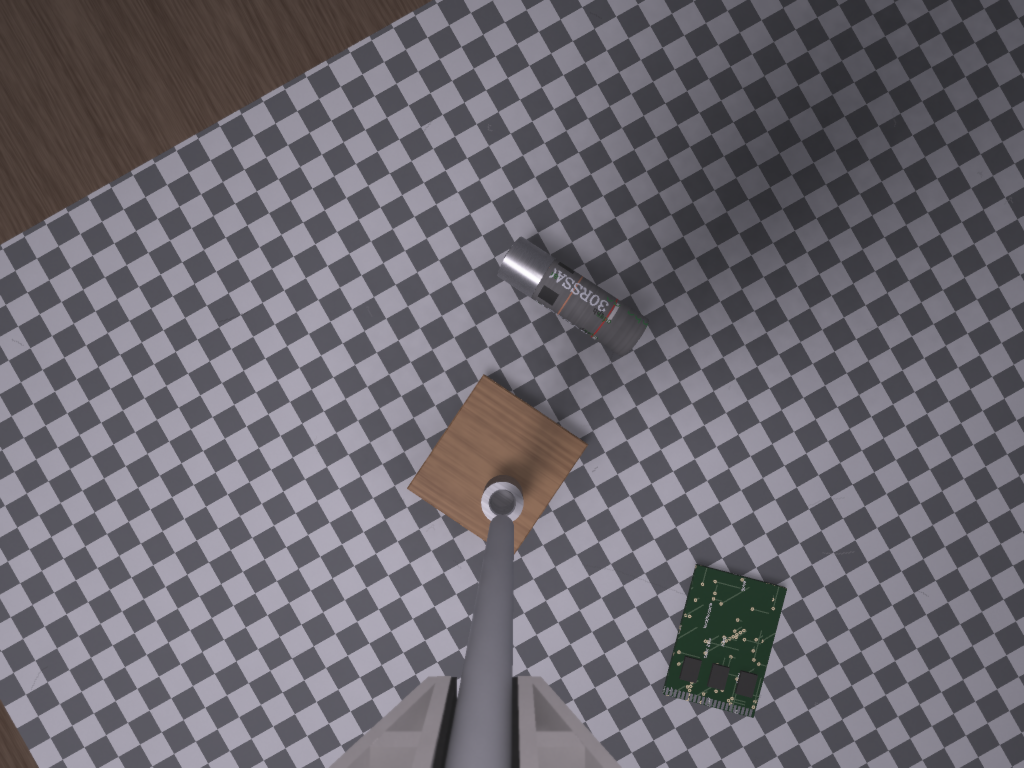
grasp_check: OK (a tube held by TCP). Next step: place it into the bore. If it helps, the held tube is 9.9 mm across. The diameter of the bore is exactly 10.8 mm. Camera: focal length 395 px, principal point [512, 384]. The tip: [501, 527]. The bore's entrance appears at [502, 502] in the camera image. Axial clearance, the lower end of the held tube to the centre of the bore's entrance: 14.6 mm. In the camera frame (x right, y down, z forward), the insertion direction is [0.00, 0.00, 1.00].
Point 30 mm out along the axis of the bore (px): [500, 527]
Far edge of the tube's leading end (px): [500, 539]
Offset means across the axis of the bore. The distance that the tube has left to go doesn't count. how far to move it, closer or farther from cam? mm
closer, 5.3 mm
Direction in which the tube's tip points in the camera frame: [0.01, 0.01, 1.00]
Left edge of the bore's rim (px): [490, 502]
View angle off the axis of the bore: 17 degrees
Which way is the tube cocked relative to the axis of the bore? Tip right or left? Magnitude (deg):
1 degree right
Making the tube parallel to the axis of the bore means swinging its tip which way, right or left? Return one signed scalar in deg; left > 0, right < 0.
1
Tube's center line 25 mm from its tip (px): [499, 553]
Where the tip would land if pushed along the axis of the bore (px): [502, 515]
